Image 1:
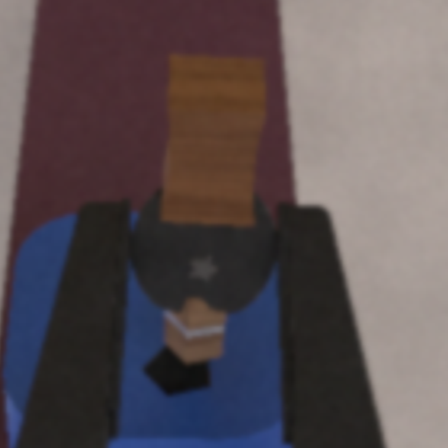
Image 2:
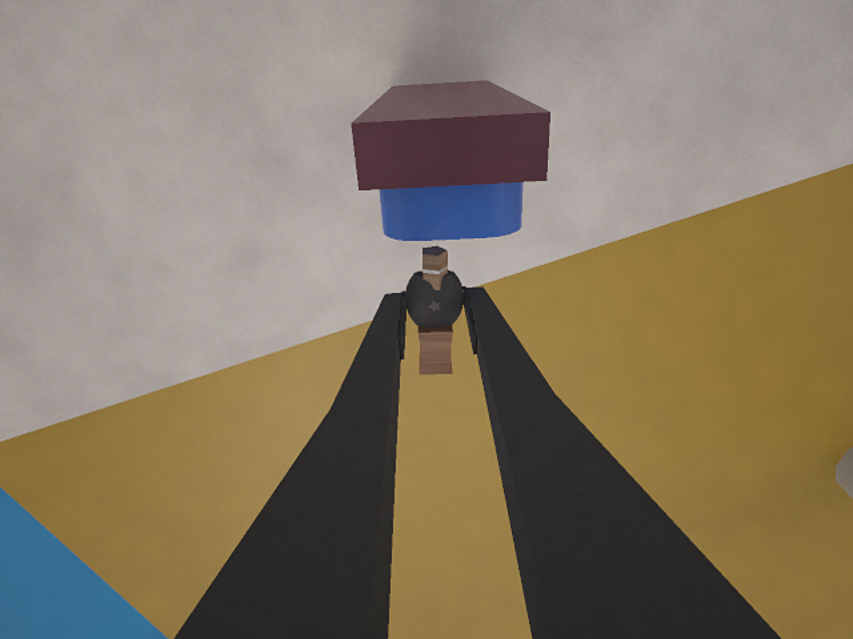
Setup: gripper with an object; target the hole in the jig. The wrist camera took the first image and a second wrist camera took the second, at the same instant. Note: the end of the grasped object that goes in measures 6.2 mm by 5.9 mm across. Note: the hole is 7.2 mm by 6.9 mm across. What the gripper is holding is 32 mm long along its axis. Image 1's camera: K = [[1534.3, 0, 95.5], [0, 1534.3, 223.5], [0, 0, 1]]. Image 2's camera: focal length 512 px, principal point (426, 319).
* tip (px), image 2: (433, 250)
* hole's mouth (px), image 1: (179, 369)
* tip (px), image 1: (195, 343)
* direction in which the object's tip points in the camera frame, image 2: [-0.02, -0.86, -0.51]
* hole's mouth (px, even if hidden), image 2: (439, 226)
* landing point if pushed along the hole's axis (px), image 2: (432, 228)
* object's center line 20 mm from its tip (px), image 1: (208, 189)
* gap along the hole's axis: 5.2 mm
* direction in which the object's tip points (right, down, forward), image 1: [-0.02, 0.77, 0.64]
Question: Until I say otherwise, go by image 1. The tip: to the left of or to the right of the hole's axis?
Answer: right
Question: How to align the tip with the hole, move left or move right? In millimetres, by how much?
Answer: 1.6 mm left
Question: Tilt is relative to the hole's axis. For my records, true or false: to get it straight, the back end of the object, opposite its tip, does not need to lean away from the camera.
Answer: True
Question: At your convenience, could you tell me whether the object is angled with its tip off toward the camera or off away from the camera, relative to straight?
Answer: Toward
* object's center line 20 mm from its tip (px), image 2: (434, 325)
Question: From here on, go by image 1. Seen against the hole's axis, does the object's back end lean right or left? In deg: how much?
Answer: 2 degrees right
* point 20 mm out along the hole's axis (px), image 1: (183, 229)
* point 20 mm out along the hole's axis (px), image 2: (442, 306)
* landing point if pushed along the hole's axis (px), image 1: (194, 377)
